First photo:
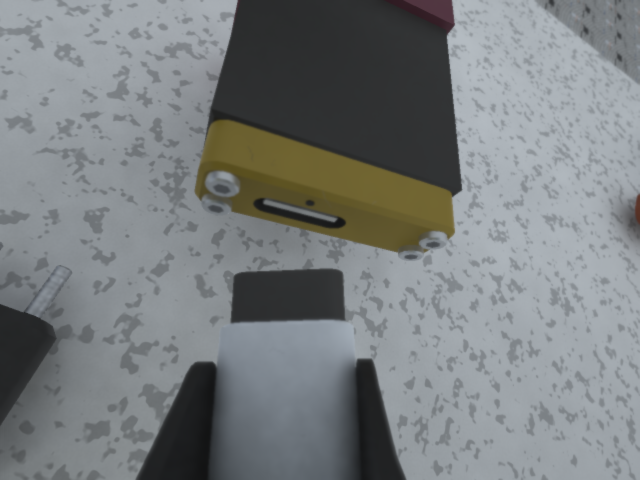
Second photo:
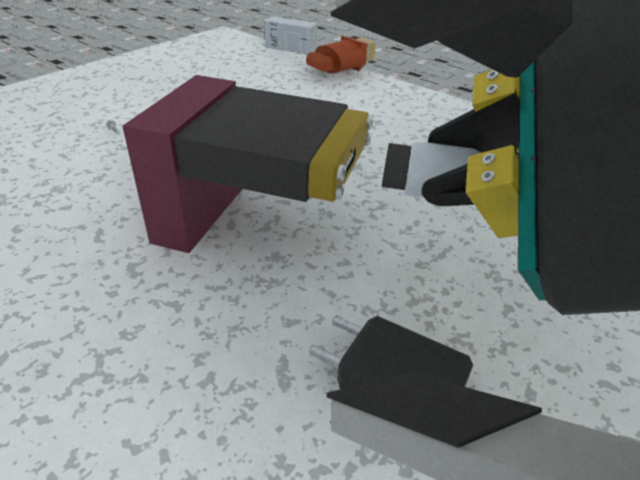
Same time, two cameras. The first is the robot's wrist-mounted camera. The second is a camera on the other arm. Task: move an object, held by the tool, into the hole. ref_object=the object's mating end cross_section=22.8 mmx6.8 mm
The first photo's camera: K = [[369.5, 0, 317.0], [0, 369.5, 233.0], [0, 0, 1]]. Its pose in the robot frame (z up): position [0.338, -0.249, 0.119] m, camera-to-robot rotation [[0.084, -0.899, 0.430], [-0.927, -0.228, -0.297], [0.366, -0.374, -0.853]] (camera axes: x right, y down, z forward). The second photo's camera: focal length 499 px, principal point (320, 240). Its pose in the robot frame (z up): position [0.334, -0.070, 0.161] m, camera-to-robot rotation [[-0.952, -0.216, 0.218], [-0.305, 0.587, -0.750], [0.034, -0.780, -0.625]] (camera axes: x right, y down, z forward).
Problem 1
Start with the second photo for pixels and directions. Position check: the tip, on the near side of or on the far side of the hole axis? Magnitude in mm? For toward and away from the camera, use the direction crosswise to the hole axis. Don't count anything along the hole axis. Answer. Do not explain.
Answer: near side, 4 mm
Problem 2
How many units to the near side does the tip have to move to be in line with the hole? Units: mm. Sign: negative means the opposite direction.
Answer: -4
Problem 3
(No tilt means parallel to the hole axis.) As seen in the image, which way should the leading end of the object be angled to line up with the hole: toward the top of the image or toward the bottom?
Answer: top
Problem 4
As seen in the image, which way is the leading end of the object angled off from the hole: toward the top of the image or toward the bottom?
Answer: bottom
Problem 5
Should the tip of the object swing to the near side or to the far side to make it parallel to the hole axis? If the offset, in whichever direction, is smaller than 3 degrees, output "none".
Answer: far side
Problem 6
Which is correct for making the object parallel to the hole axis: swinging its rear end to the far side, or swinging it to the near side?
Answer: near side
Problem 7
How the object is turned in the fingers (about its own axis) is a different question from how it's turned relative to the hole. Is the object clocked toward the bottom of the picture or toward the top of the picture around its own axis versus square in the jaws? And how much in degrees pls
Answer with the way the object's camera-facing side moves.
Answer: down, 4 degrees
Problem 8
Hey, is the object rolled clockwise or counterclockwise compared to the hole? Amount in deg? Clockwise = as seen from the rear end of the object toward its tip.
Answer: counterclockwise, 26 degrees
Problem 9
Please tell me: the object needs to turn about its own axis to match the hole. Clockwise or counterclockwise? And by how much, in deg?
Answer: clockwise, 26 degrees
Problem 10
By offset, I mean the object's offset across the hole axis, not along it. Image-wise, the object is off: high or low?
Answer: High
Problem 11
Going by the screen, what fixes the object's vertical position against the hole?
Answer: Bring it lower
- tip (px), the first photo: (288, 274)
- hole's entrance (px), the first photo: (300, 214)
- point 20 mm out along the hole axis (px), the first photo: (291, 295)
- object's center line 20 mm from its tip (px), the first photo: (286, 377)
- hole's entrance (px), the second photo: (349, 162)
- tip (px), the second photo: (385, 164)
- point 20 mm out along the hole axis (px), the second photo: (392, 170)
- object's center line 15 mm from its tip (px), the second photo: (418, 169)
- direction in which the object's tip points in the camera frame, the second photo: [-0.98, -0.16, 0.13]
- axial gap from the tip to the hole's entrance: 17 mm
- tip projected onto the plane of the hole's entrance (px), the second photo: (349, 157)
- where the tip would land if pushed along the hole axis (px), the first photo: (296, 204)
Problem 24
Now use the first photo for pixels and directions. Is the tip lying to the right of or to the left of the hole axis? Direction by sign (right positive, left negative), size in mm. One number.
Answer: -1
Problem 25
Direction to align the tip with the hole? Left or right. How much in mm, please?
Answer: right, 1 mm
